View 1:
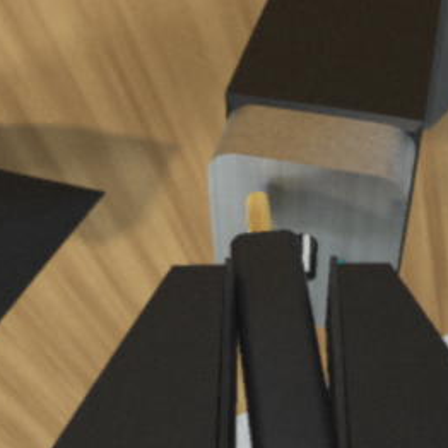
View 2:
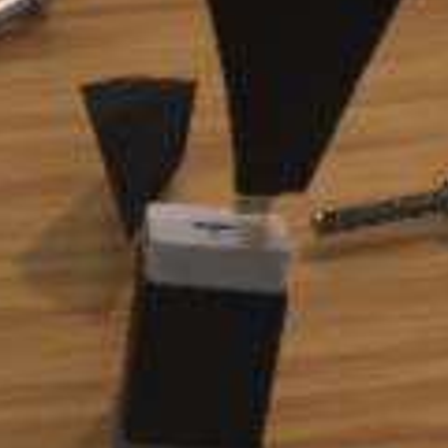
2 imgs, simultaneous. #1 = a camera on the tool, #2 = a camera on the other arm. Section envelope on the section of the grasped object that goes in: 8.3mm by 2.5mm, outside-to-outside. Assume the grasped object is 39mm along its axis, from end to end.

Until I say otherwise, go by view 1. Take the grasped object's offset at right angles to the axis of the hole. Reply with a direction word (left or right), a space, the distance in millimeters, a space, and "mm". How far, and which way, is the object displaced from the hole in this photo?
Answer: left 6.8 mm
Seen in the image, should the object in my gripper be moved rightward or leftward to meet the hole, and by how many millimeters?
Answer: Rightward, 6.8 mm
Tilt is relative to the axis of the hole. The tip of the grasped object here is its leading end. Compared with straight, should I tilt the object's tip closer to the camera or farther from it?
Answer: Closer to the camera.
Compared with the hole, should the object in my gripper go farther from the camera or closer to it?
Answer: It should go farther from the camera.
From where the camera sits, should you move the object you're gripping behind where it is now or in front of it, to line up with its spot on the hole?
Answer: Behind
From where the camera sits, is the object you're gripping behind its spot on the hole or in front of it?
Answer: In front
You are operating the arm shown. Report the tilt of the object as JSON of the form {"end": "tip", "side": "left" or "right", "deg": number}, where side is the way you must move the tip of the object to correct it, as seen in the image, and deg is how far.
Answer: {"end": "tip", "side": "right", "deg": 19}
